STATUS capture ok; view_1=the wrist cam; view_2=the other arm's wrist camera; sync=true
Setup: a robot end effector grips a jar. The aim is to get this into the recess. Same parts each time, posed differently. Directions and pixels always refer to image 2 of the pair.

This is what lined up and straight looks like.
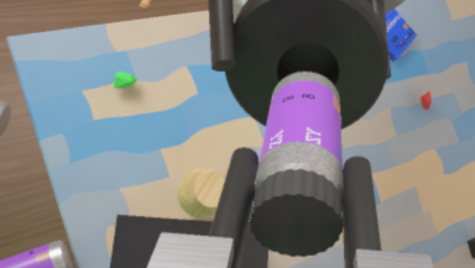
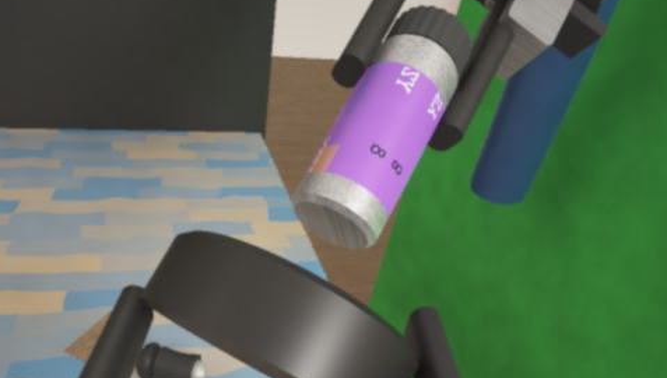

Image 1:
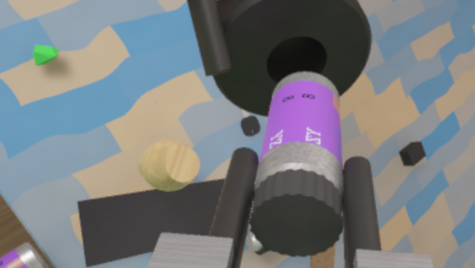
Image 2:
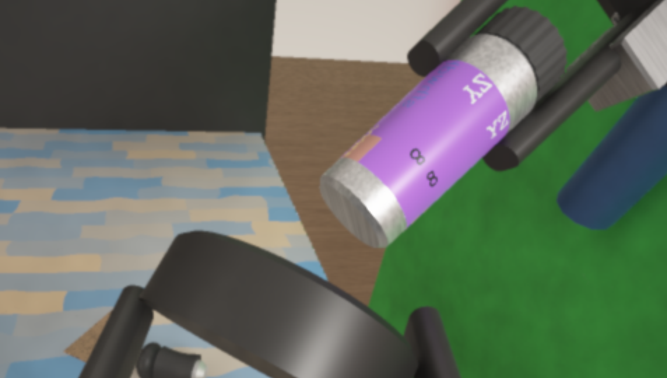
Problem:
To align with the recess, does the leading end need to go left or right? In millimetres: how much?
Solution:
Left, 3.9 mm
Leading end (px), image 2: x=348, y=216

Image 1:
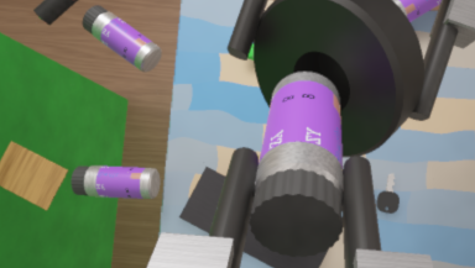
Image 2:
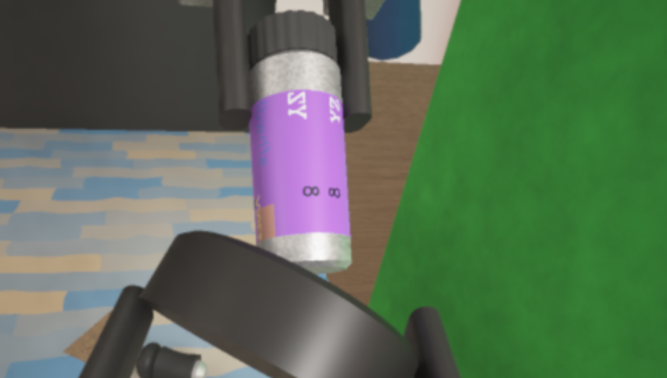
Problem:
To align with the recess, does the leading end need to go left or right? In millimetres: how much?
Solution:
Right, 0.3 mm
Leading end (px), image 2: x=304, y=271
